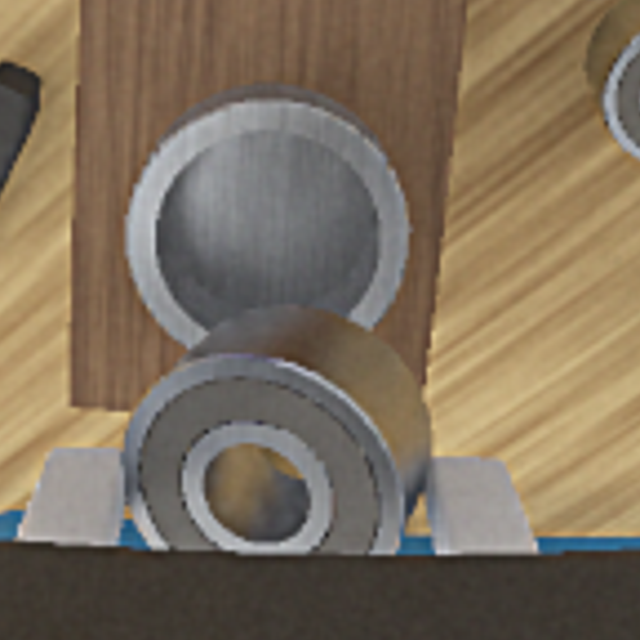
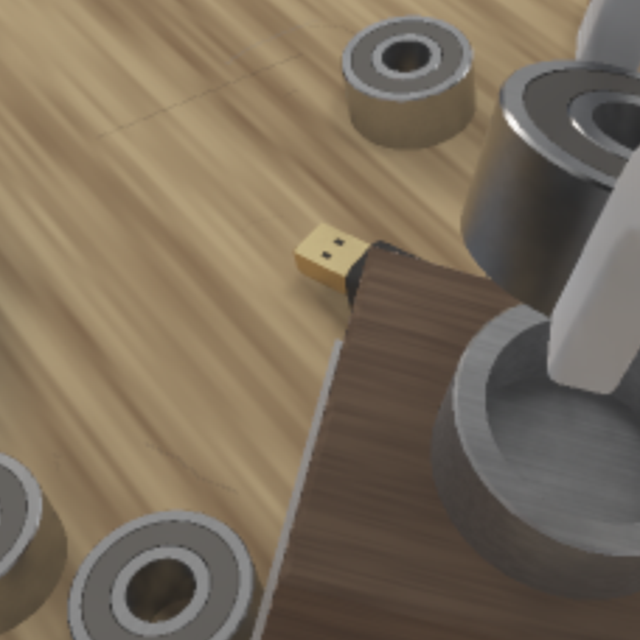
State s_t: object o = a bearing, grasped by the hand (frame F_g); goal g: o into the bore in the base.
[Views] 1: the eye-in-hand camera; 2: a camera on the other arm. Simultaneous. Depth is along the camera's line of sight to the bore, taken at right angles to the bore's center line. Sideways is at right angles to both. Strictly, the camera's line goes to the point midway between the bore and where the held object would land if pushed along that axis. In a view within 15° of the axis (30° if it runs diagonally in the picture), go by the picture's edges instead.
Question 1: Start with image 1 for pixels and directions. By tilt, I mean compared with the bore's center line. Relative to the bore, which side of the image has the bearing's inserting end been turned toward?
Right
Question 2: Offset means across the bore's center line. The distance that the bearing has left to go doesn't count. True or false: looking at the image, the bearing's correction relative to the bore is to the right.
False
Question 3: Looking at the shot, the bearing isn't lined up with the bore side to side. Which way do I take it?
Left
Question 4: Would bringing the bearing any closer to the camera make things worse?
No
